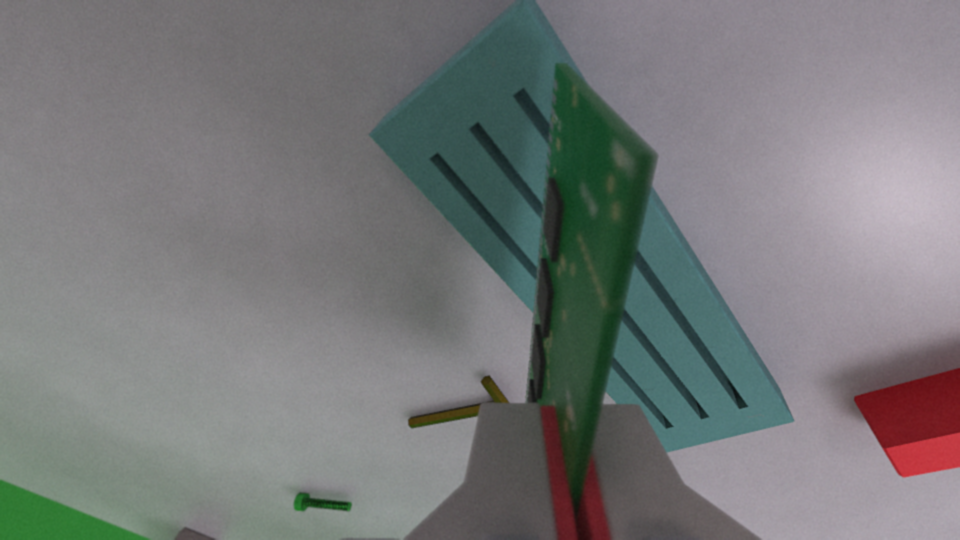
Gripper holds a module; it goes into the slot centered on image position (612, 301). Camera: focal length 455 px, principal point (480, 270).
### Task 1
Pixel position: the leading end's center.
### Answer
(536, 316)

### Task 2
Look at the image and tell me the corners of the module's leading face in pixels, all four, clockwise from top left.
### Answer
(553, 80), (564, 80), (526, 454), (520, 454)

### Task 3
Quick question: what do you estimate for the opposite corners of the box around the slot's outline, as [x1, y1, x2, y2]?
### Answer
[475, 130, 706, 415]

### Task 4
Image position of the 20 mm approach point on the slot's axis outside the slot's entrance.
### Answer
(622, 373)

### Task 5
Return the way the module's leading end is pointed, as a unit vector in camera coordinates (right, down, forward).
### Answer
[0.01, -0.54, 0.84]

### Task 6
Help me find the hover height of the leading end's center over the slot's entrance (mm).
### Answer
8.3 mm

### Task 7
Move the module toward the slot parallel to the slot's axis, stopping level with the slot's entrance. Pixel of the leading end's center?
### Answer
(538, 290)

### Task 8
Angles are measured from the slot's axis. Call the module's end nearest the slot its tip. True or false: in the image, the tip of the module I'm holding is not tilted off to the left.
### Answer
False

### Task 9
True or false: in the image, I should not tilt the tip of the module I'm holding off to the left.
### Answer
True

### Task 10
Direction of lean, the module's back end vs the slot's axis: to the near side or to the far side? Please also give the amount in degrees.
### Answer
Near side, 5 degrees

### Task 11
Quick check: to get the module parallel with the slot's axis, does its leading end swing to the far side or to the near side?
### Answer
Near side

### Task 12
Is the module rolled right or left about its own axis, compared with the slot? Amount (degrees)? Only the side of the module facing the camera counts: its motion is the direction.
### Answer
Right, 39 degrees

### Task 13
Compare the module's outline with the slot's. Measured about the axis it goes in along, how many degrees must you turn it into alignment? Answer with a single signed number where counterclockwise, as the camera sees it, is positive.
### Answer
+39 degrees

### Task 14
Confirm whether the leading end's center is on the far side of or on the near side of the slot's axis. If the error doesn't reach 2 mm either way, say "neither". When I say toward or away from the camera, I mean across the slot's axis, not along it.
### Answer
Near side
